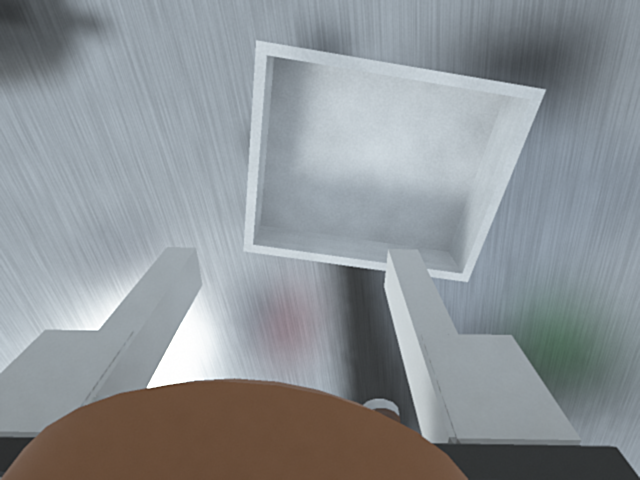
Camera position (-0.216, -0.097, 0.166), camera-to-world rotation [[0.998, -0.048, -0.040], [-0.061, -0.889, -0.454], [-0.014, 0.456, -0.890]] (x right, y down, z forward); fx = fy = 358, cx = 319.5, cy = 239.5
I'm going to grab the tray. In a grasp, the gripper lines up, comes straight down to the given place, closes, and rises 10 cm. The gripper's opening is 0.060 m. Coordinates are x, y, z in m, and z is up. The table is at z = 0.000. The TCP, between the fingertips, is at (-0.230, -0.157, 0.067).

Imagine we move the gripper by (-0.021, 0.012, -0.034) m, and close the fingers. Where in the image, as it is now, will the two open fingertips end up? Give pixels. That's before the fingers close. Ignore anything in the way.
(169, 196) and (320, 197)

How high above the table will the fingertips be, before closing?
0.033 m

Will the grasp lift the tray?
No.

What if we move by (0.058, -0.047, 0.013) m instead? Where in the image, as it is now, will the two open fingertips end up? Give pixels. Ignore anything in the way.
(382, 391) and (557, 393)

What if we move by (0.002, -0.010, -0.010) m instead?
(220, 273) and (386, 275)

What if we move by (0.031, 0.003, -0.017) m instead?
(298, 228) and (466, 229)

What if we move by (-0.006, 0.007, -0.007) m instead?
(184, 234) and (363, 236)

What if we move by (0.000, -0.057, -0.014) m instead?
(238, 358) and (377, 360)

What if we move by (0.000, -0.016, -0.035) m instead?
(233, 253) and (372, 254)

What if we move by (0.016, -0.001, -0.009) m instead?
(254, 250) and (427, 252)

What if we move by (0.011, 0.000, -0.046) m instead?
(258, 209) and (396, 210)
